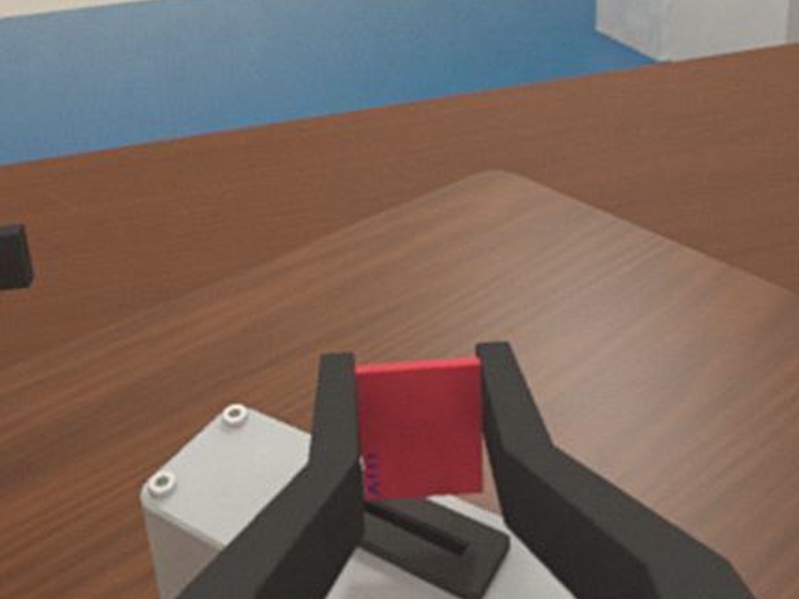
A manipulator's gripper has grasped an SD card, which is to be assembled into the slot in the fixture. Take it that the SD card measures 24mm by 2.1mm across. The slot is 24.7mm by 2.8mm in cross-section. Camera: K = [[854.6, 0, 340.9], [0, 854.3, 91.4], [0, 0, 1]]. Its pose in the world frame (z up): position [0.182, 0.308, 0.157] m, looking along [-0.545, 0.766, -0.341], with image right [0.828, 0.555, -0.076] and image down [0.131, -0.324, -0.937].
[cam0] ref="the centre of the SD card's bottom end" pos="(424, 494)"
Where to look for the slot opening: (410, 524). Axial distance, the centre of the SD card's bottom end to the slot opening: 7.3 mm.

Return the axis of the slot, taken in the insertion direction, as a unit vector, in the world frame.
[0.00, 0.00, -1.00]
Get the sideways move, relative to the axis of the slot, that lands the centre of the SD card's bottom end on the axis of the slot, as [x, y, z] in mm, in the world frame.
[-2.4, -2.4, 0.0]
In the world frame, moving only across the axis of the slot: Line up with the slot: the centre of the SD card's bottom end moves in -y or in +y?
-y
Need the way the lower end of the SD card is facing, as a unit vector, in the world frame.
[0.00, 0.00, -1.00]
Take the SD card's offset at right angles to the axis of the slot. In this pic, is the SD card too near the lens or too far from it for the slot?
Too far
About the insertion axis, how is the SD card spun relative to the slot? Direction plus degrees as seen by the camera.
CCW 35°
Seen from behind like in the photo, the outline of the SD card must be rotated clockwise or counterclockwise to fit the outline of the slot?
clockwise
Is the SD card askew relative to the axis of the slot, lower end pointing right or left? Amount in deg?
0°
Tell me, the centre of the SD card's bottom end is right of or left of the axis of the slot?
Right
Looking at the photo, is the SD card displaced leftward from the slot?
No
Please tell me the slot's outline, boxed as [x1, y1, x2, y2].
[356, 496, 466, 554]
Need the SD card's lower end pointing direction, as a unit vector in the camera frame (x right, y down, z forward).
[0.08, 0.94, 0.34]
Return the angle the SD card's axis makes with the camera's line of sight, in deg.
45°
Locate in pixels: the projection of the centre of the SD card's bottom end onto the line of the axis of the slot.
(408, 497)
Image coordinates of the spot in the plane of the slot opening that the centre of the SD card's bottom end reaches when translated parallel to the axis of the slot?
(425, 521)
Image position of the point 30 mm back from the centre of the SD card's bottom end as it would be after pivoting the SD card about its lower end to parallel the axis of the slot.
(417, 373)
